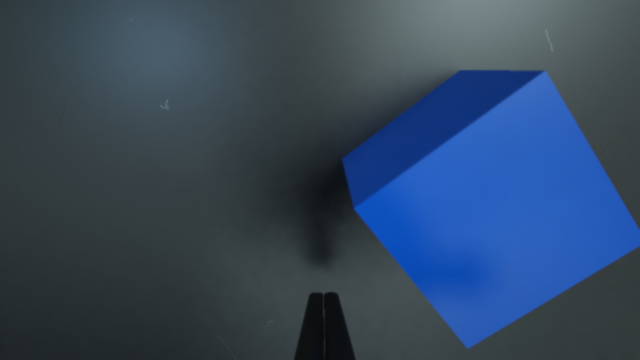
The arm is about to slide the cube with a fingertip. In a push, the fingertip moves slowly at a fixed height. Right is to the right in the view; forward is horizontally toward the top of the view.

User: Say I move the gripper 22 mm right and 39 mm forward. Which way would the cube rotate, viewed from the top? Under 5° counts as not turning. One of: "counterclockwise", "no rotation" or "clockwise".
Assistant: clockwise

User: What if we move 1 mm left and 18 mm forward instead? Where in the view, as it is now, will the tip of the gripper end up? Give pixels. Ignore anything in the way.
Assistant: [322, 251]
